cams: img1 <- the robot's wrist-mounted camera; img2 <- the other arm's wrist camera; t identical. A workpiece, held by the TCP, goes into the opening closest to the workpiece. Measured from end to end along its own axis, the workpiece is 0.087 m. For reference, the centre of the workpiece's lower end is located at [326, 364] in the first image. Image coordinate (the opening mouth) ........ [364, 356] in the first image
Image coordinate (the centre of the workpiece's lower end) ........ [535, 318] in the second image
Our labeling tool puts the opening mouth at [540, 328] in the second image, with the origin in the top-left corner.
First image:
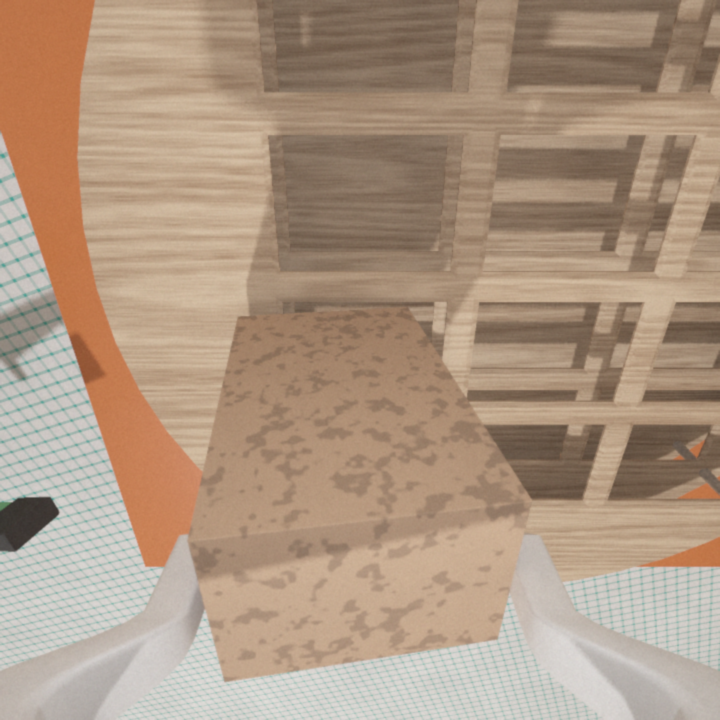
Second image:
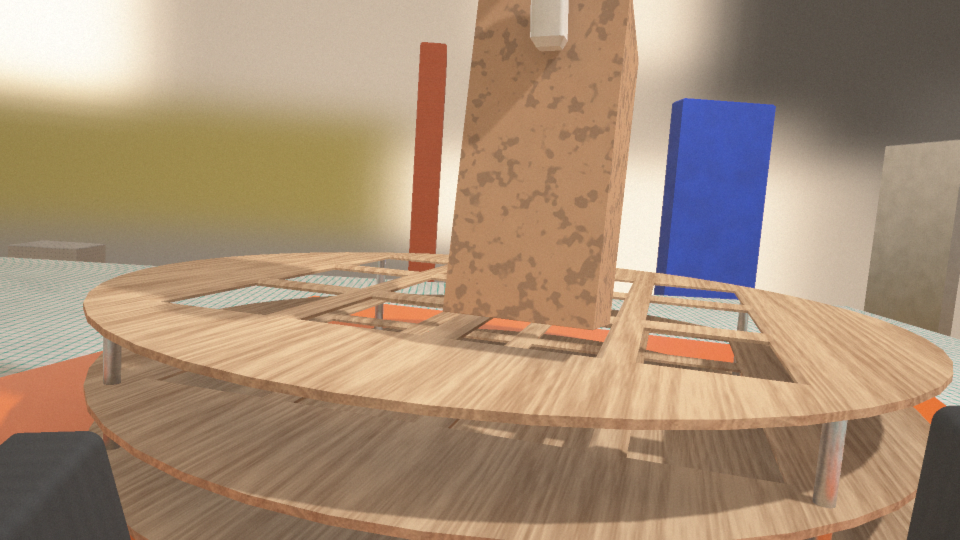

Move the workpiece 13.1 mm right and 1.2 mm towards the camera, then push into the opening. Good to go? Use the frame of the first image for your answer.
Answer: No. Swing the workpiece's rear end 8° left, pivoting on its leading end. Then make that move, and slide it straight in.
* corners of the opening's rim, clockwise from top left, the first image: [281, 303], [448, 303], [438, 403], [290, 403]
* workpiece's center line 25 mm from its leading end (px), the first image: [333, 404]
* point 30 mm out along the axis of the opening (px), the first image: [365, 403]
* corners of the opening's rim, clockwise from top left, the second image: [452, 337], [500, 308], [612, 320], [595, 355]
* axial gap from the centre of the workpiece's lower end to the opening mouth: 5.3 mm
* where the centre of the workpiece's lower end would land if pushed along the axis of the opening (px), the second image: [533, 336]
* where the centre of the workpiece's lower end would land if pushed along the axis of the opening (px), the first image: [327, 357]
